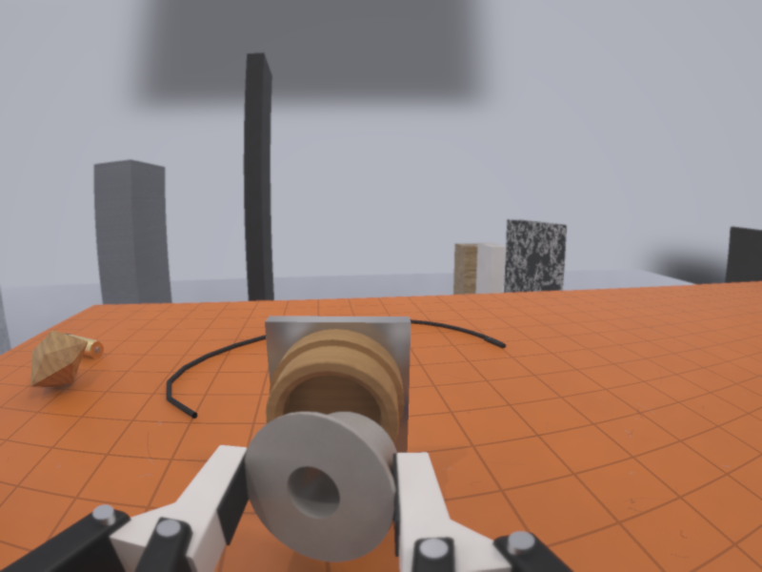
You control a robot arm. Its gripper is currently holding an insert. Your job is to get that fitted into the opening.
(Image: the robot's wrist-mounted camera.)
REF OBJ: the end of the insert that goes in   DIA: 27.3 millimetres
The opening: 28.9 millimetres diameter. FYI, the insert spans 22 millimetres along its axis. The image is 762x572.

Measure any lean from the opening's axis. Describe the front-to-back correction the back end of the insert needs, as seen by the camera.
Leaning away from the camera

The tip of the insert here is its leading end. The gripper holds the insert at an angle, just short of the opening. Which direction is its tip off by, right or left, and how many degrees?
Right, 19 degrees

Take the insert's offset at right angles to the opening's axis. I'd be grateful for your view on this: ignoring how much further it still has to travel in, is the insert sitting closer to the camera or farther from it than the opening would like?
farther

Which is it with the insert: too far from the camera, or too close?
Too far from the camera, 4 mm.

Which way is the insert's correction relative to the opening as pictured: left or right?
Left

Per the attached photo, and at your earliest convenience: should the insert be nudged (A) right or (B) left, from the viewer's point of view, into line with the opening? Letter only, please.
B

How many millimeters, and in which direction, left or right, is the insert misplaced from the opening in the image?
7 mm, right
